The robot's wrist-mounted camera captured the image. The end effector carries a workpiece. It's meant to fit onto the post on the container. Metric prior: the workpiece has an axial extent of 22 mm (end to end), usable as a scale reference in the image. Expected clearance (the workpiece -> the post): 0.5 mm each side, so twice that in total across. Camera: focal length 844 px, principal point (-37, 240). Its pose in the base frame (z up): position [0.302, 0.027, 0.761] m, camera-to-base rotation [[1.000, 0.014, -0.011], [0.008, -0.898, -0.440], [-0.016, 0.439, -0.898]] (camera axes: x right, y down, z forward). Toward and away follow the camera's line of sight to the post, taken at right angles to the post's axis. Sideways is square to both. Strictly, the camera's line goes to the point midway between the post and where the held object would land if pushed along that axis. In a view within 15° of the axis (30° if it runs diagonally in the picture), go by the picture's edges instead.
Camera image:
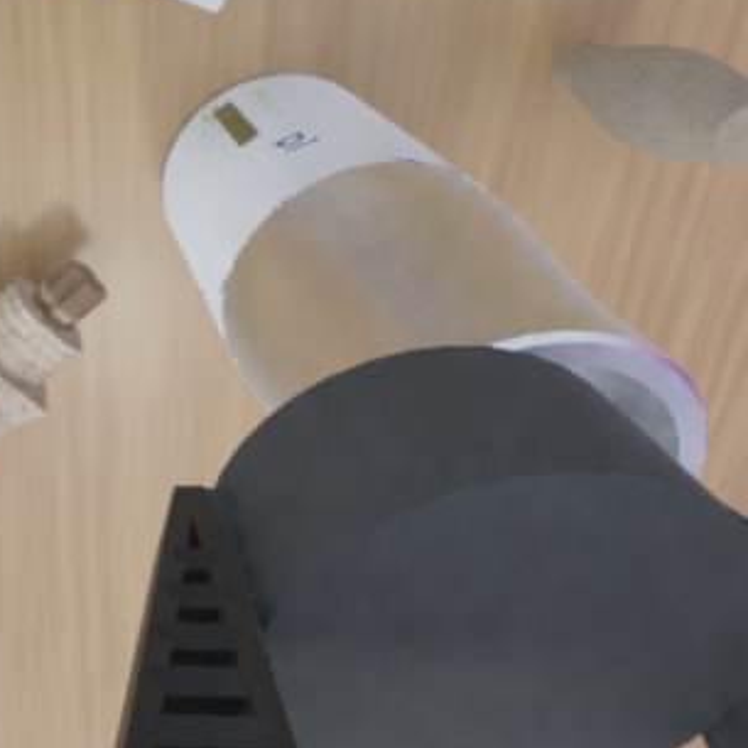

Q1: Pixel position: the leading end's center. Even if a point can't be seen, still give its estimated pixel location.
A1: (411, 518)

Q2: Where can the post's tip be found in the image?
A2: (523, 484)

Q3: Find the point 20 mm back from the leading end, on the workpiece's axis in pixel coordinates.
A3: (493, 648)

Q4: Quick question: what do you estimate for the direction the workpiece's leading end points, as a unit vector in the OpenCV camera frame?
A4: [0.02, -0.44, 0.90]

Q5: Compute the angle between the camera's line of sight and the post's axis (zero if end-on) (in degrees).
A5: 51°

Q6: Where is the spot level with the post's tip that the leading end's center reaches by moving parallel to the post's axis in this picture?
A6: (381, 469)

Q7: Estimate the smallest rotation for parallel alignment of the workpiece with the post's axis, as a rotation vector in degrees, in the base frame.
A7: [0, 0, 0]

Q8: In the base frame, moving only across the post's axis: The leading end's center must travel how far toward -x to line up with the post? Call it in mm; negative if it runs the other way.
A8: -21

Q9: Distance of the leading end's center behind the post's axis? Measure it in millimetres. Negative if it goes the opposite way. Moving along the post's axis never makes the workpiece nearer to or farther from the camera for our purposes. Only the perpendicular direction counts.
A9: -15

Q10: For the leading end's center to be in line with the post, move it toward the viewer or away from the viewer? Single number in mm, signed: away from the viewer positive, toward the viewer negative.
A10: 15

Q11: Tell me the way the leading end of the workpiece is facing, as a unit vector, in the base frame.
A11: [0.00, 0.00, -1.00]
